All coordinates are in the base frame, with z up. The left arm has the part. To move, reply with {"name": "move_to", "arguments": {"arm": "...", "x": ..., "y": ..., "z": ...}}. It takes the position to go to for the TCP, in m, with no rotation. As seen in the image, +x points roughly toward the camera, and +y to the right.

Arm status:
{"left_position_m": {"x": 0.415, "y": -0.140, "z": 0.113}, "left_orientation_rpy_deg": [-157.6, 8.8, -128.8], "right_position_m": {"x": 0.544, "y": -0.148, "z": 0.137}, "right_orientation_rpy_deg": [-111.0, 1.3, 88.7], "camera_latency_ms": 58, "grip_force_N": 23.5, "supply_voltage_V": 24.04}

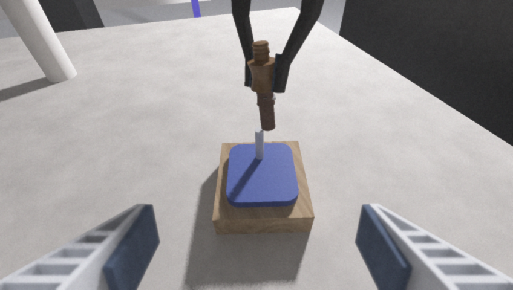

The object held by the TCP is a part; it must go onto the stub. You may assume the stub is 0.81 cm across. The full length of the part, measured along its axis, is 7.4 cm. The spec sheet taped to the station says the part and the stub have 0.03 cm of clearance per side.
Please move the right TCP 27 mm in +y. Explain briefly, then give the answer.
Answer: Now at {"x": 0.544, "y": -0.148, "z": 0.137}
Move by {"x": 0.000, "y": 0.027, "z": 0.000}
x: 0.544 + 0.000 = 0.544
y: -0.148 + 0.027 = -0.121
z: 0.137 + 0.000 = 0.137
Answer: {"name": "move_to", "arguments": {"arm": "right", "x": 0.544, "y": -0.121, "z": 0.137}}
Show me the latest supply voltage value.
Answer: 24.04 V
